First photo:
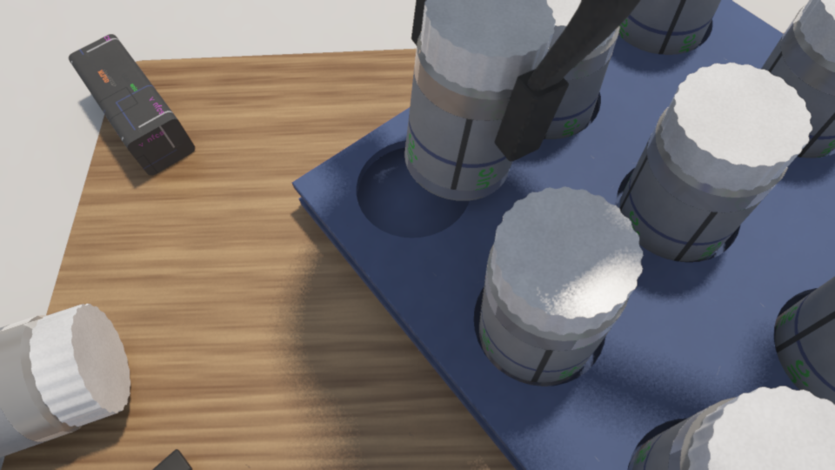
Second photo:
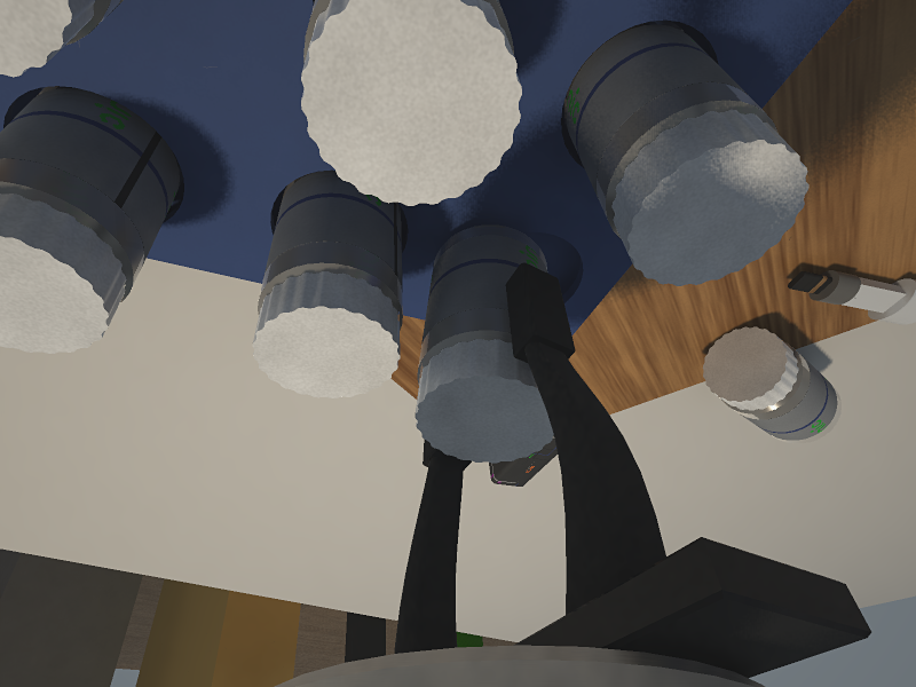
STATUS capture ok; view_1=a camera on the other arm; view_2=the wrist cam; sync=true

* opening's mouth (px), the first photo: [413, 186]
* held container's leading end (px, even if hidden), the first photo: [456, 161]
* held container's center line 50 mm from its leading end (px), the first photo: [481, 52]
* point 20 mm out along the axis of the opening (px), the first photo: [410, 154]
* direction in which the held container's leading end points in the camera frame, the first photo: [-0.10, 0.54, 0.84]
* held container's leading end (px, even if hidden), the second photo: [489, 270]
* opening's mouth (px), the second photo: [524, 280]
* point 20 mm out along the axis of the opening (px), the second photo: [534, 320]
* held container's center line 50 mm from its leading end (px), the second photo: [487, 381]
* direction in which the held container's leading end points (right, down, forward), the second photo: [0.06, -0.71, 0.70]
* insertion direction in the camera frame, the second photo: [-0.08, -0.76, 0.65]
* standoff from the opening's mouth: 5.7 mm
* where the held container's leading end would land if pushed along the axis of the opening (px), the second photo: [487, 259]
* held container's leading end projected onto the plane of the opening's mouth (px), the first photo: [456, 170]
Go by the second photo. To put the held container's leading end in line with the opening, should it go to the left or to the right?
right
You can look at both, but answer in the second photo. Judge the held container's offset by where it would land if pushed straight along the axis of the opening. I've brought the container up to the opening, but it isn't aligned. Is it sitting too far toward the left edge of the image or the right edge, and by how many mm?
The left edge, 11.0 mm
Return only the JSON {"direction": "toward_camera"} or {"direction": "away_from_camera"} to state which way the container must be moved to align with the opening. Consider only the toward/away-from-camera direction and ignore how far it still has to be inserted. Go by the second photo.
{"direction": "away_from_camera"}
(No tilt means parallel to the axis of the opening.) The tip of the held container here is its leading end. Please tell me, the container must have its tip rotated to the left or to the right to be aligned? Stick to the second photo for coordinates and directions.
To the left.
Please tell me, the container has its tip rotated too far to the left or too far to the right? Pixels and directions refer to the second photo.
Too far to the right.
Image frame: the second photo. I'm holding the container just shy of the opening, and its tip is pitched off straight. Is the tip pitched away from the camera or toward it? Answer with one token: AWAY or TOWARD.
AWAY
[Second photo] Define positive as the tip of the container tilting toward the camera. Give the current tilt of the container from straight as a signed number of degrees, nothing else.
-6
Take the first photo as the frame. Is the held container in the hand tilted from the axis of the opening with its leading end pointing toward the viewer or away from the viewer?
toward
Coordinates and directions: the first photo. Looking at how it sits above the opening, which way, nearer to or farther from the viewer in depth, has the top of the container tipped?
Away from the viewer
